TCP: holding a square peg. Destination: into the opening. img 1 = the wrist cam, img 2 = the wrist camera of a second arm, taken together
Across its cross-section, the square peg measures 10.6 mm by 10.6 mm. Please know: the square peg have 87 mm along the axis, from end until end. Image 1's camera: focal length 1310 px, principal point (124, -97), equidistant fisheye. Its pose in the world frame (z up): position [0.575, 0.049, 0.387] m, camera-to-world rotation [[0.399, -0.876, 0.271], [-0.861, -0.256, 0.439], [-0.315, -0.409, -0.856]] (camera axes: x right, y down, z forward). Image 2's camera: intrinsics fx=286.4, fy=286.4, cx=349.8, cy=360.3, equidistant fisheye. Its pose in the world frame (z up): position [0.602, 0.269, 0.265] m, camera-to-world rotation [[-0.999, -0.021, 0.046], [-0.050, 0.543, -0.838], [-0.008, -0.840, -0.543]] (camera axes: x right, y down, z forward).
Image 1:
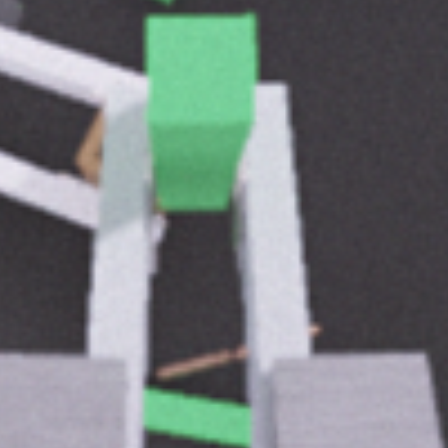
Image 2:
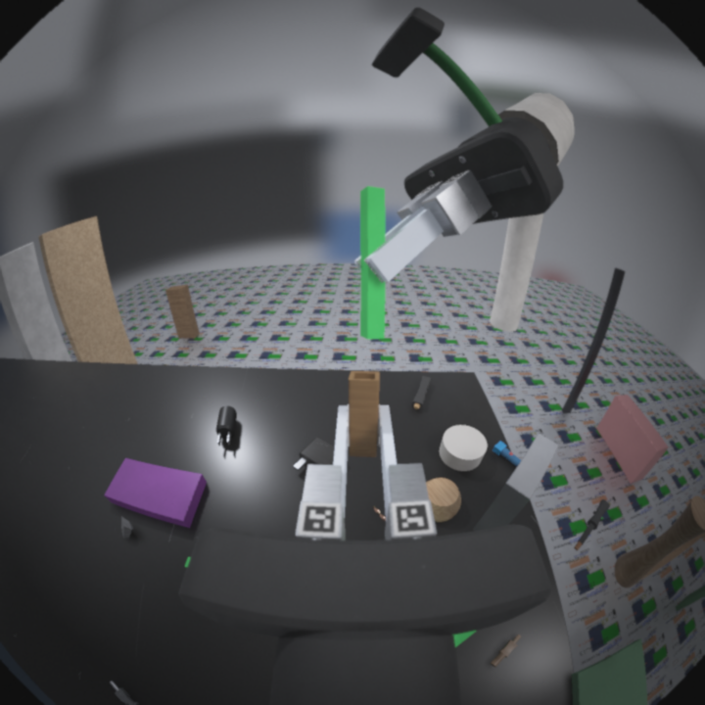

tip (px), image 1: (192, 176)
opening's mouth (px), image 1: (137, 141)
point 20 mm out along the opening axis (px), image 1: (135, 124)
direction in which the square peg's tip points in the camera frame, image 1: [0.04, 0.32, 0.95]
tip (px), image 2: (372, 337)
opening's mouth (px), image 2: (364, 375)
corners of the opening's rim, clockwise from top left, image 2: (355, 372), (375, 372), (374, 379), (353, 378)
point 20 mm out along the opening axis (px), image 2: (365, 340)
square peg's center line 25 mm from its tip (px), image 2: (372, 294)
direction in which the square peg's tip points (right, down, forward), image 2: [0.00, 0.96, 0.27]
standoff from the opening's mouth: 0.020 m
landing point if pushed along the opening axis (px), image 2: (371, 369)
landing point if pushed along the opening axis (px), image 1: (189, 189)
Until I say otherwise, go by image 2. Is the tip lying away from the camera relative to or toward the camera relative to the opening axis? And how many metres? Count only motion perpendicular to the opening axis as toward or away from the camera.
0.012 m away
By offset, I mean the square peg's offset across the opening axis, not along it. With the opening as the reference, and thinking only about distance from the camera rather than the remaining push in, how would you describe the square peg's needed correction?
Closer to the camera
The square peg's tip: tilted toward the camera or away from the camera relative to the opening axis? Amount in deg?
0.9 deg away
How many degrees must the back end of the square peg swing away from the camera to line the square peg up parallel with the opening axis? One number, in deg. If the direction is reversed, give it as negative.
0.9
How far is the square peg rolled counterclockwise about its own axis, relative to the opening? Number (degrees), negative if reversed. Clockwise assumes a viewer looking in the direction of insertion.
25.6
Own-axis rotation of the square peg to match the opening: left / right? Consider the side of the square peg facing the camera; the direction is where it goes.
left
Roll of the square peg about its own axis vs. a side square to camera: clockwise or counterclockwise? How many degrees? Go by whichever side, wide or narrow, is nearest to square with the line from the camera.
24.6 deg counterclockwise
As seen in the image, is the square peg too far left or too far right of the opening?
Too far right
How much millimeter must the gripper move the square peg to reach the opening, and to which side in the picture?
4 mm to the left
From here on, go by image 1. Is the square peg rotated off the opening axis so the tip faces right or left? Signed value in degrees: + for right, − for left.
0.8
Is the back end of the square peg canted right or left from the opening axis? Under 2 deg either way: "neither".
neither
